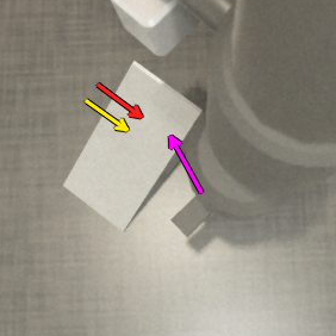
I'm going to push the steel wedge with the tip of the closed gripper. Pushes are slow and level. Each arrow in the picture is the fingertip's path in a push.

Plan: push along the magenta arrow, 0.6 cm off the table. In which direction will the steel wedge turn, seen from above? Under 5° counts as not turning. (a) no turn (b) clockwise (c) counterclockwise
c
